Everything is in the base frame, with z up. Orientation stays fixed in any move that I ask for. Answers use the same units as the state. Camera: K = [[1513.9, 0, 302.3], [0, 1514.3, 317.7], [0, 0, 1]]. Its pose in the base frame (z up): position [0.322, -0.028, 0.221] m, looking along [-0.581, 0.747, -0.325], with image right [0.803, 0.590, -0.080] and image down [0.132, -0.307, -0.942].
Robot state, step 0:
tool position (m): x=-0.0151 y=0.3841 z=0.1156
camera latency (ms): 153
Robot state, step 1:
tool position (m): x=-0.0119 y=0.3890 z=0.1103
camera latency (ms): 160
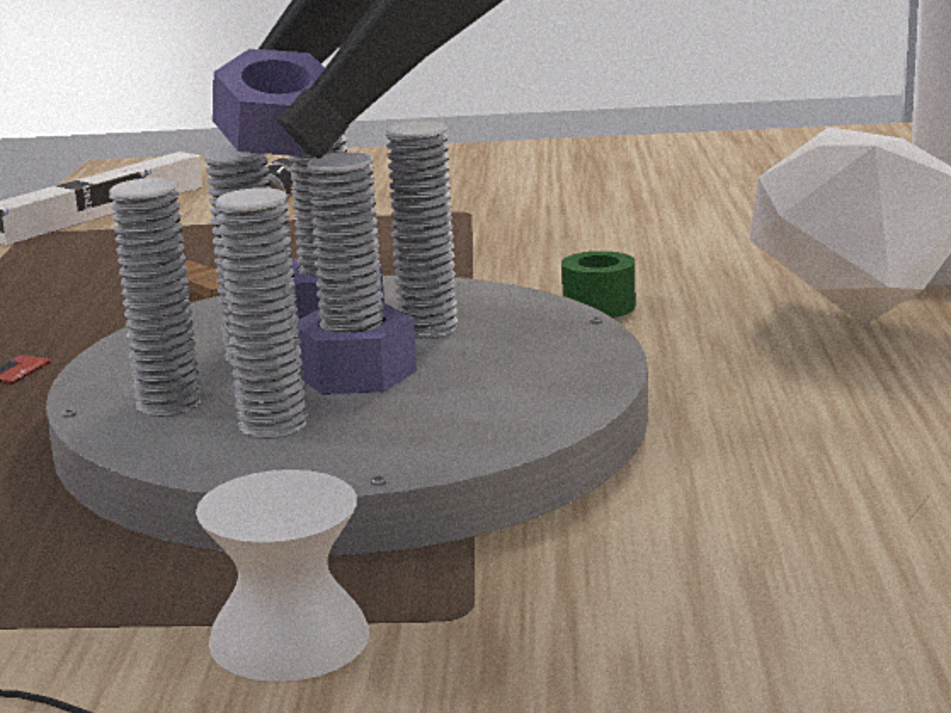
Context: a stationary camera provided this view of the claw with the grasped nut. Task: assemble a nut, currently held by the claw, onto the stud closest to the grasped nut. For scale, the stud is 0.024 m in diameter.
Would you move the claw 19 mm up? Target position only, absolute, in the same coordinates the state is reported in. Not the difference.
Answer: x=-0.0119 y=0.3890 z=0.1293
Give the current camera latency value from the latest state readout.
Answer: 160 ms
